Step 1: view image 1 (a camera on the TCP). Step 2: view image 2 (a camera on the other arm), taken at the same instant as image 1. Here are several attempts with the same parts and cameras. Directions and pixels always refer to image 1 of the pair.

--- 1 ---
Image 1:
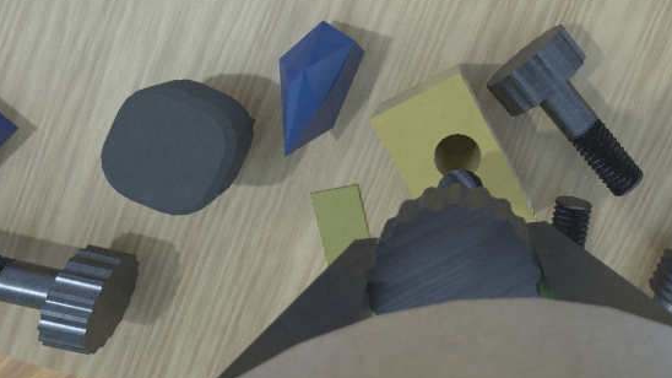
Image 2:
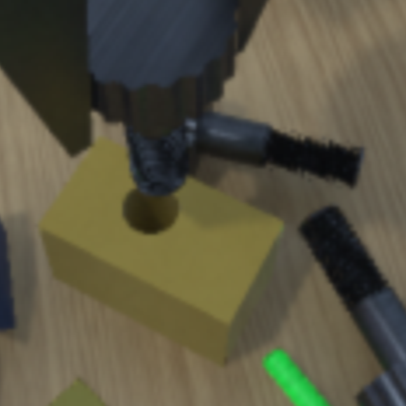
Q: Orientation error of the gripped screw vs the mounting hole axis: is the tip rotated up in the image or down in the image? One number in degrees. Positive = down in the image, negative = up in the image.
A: -1

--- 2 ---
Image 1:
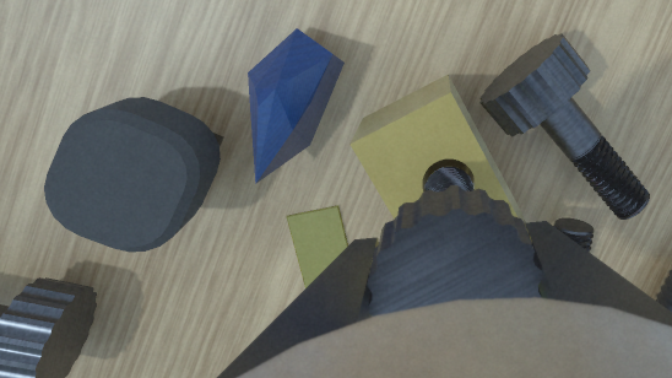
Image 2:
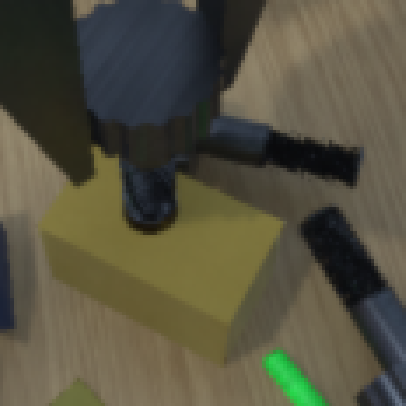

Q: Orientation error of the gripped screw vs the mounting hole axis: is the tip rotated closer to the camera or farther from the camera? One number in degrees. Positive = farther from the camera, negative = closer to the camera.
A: 0

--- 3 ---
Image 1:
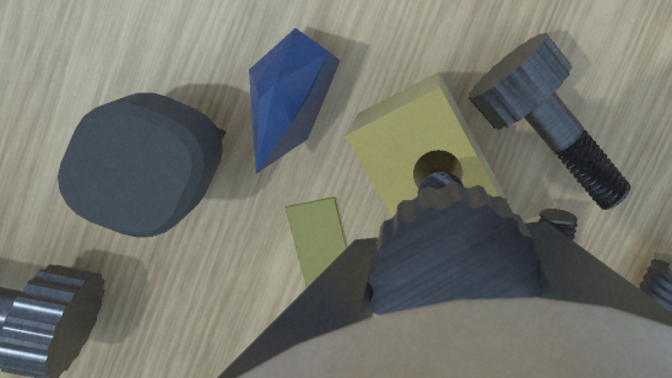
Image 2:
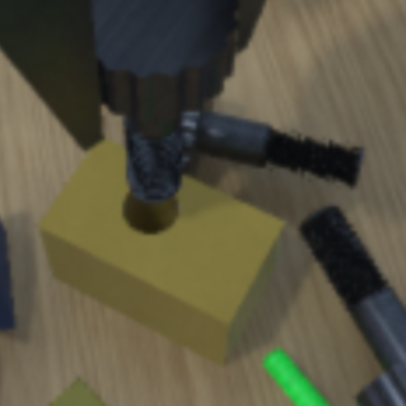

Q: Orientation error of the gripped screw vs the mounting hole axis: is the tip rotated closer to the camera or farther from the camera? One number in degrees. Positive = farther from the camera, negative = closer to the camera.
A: 2
